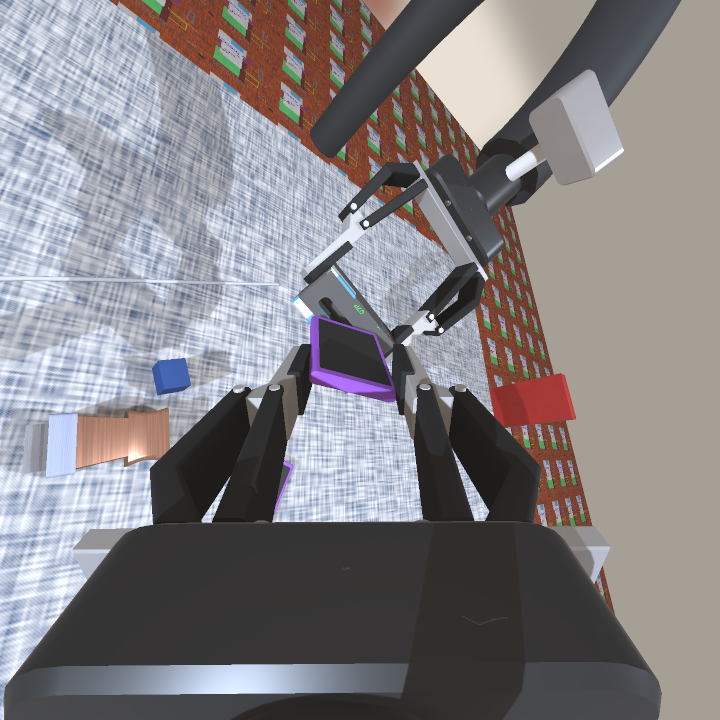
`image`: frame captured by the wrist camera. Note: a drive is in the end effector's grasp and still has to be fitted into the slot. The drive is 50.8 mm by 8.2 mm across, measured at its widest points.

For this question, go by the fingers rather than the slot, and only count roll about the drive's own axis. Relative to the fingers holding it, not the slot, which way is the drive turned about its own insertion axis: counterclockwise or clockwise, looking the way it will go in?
Clockwise
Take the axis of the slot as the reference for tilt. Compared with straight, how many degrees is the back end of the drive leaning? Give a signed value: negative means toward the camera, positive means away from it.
+8°
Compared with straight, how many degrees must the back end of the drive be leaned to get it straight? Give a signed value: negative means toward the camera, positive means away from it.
-8°
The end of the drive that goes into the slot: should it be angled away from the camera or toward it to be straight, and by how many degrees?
Away from the camera, 8°
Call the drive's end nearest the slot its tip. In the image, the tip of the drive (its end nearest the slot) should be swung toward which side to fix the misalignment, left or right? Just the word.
right
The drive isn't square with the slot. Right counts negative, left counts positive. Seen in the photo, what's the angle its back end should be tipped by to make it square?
8°
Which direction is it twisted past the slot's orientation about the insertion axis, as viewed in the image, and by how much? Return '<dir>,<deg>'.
counterclockwise,30
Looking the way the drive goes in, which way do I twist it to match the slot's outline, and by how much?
Clockwise, 30°
